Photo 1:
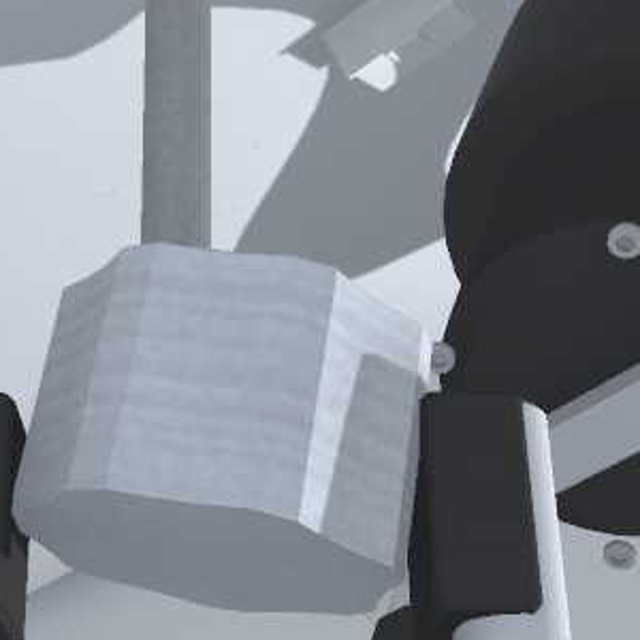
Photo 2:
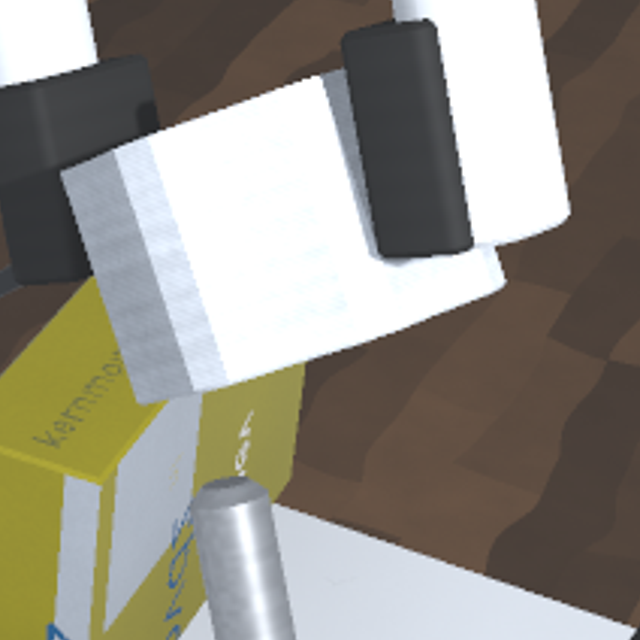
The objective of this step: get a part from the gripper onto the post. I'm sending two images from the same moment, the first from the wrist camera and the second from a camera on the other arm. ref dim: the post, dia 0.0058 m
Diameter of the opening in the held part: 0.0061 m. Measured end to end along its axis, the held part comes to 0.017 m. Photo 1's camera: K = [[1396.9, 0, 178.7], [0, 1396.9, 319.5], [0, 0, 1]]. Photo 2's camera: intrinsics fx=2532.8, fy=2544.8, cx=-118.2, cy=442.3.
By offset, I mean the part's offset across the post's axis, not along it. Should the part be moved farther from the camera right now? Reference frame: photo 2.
No
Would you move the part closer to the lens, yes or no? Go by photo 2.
Yes
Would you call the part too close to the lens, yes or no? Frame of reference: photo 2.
No
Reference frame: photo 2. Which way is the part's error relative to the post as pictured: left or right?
Right
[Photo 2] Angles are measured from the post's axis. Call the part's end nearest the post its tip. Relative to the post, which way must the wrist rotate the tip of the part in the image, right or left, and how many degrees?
Left, 8 degrees
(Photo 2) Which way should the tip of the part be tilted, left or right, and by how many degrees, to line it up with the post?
Left, 8 degrees
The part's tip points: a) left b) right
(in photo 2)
b
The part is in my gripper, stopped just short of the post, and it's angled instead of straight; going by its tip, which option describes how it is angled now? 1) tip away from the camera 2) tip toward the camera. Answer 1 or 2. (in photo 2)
2
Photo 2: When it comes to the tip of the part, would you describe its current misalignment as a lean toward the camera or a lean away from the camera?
Toward
